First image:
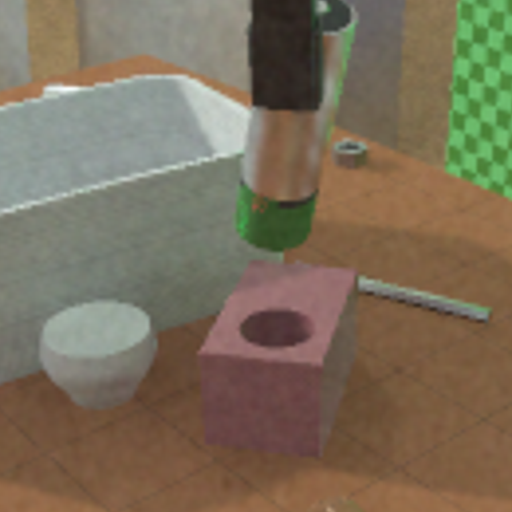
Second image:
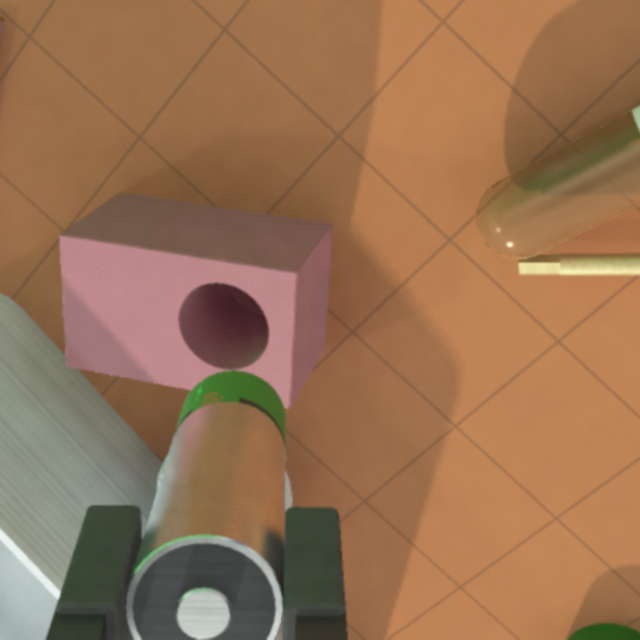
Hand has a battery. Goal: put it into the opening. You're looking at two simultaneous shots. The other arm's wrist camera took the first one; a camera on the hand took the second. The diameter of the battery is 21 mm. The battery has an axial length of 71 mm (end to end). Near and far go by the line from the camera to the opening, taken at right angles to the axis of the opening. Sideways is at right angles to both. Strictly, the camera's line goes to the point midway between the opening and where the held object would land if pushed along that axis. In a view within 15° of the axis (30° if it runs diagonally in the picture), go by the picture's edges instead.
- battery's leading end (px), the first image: (272, 225)
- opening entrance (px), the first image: (277, 328)
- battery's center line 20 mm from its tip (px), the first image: (282, 170)
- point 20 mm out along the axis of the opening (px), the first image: (276, 270)
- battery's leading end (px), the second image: (233, 419)
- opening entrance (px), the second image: (223, 326)
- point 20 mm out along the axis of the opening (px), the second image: (192, 364)
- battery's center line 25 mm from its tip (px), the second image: (225, 470)
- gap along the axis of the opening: 43 mm
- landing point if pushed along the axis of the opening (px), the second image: (294, 327)
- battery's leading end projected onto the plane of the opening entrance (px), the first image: (274, 360)

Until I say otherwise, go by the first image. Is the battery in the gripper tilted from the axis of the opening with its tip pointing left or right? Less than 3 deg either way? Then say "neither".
left

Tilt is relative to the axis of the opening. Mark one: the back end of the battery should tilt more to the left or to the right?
left

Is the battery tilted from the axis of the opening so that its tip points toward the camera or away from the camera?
away

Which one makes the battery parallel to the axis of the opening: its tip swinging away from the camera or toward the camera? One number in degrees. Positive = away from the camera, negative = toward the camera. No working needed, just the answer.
-18

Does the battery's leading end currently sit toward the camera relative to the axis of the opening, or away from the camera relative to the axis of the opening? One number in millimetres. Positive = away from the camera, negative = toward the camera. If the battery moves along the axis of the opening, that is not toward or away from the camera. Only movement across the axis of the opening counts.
-18
